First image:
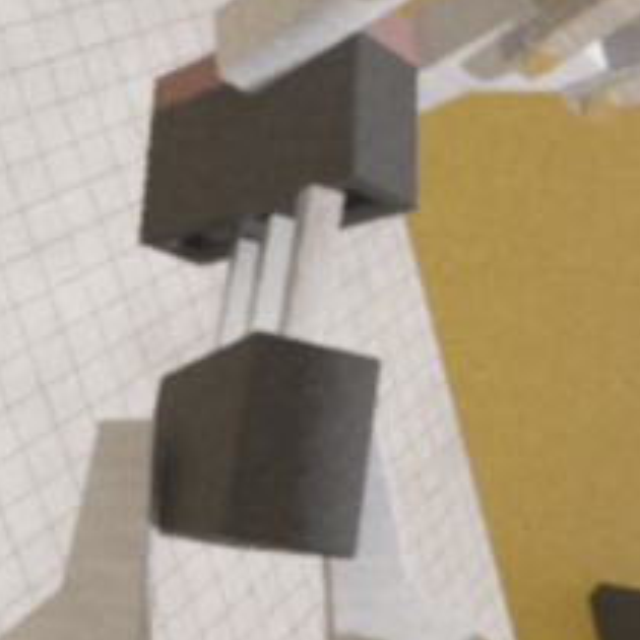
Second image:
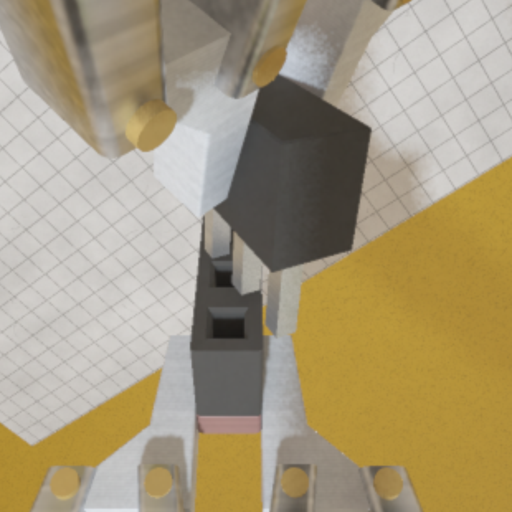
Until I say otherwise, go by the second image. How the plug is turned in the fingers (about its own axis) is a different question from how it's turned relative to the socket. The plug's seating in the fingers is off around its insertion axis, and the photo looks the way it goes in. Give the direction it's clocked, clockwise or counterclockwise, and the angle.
clockwise, 20°
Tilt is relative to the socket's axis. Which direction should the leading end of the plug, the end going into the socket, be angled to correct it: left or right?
right
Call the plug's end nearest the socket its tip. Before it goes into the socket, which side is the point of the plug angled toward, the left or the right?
It's angled toward the left.
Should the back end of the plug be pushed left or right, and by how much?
Left, 2°
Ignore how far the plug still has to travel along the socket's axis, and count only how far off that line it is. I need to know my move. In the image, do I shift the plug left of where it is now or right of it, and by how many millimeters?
Left of it, 2.9 mm
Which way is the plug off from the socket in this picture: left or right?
right
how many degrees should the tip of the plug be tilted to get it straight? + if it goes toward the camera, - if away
-7°
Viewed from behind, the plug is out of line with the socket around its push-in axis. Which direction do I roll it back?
Clockwise
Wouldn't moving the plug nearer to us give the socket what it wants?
No
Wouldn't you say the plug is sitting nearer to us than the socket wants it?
Yes
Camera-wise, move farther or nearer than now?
Farther
